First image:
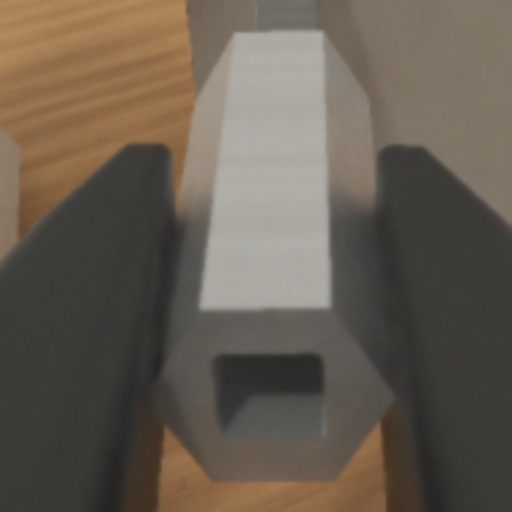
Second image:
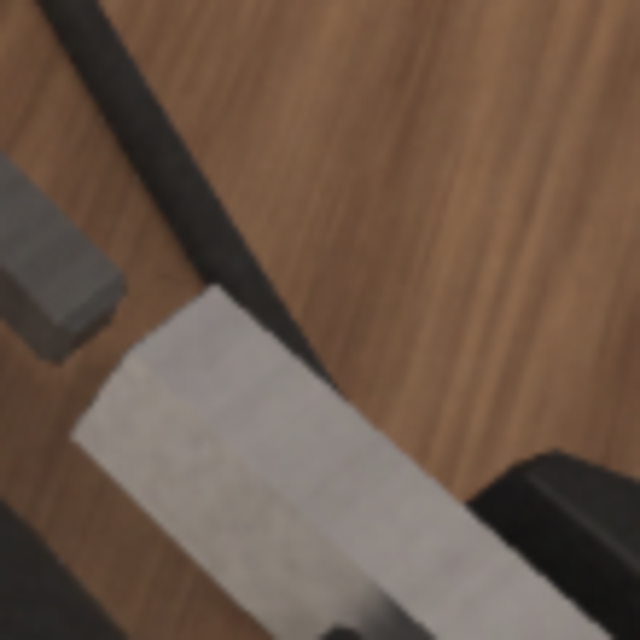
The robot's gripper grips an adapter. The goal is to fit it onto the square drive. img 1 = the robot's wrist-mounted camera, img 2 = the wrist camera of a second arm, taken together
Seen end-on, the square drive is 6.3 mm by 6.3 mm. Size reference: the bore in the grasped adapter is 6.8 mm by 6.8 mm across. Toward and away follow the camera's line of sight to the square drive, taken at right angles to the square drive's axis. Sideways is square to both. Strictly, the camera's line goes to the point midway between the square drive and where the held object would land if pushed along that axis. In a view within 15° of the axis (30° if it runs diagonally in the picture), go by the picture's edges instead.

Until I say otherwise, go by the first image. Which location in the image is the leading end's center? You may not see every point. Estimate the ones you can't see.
(281, 97)

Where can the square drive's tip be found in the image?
(287, 92)

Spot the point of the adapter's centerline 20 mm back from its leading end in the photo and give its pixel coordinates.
(276, 224)

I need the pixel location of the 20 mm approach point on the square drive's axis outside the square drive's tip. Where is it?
(286, 230)

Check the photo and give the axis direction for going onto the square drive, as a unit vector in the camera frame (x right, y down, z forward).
[0.03, -0.46, 0.89]

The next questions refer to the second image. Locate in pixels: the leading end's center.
(151, 367)

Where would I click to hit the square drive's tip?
(93, 328)

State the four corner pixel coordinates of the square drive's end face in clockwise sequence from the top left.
(73, 333), (128, 290), (112, 324), (58, 367)

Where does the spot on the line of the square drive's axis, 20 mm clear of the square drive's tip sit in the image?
(315, 554)

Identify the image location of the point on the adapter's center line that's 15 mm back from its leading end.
(328, 533)

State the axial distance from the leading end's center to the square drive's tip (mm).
5.0

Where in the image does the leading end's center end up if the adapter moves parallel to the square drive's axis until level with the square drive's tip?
(97, 313)

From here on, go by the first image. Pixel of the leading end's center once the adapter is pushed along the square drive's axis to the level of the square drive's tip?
(282, 68)

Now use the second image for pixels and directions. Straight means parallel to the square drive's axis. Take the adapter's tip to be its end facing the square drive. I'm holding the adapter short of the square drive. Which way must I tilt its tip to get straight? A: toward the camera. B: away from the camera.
A

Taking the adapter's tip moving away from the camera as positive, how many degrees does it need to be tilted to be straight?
-4.9°

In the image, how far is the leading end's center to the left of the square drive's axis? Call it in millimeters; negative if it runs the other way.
-0.9

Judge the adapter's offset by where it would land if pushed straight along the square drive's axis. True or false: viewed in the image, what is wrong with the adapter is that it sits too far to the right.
True

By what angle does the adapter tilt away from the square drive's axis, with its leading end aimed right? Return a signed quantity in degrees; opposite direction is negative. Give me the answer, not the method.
-2.1

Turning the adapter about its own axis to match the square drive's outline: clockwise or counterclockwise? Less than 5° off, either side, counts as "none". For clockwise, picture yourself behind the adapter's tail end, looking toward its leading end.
none

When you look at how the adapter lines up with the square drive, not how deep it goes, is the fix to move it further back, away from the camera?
Yes

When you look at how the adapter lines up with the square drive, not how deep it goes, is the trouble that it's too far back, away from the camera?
No

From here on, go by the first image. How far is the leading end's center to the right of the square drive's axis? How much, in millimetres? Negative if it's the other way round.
-0.5

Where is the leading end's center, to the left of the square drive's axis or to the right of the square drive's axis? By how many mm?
0.5 mm left
